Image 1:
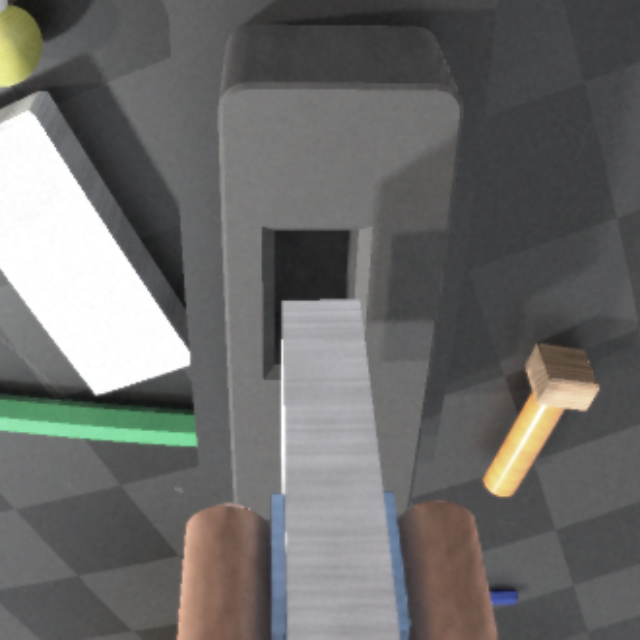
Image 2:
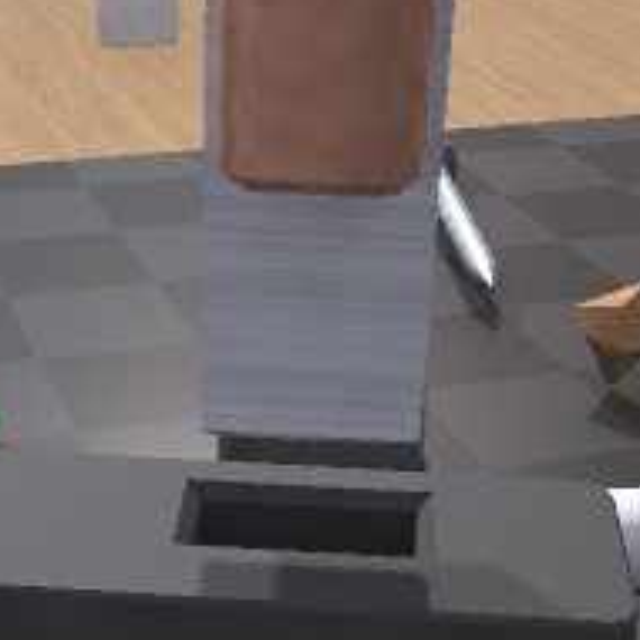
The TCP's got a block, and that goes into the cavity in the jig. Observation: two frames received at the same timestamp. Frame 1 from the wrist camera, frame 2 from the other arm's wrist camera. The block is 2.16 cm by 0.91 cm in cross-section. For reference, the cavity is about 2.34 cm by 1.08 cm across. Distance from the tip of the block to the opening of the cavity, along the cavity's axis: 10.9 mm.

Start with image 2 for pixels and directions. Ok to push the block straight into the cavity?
Yes. It's lined up and straight, so push it straight in.
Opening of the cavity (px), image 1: (314, 308)
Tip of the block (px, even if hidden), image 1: (318, 362)
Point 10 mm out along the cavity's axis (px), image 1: (317, 358)
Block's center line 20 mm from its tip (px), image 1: (325, 485)
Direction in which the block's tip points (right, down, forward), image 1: [-0.02, -0.50, 0.87]
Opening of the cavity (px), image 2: (306, 517)
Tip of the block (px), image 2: (310, 424)
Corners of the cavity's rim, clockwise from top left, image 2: (199, 486), (418, 498), (419, 550), (189, 537)
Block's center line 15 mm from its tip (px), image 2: (317, 285)
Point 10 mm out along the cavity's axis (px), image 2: (310, 431)
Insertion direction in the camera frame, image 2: [-0.02, 0.87, 0.49]
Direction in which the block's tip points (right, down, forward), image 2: [-0.02, 0.87, 0.49]
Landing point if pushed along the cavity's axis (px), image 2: (306, 517)
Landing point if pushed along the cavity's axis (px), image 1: (314, 308)
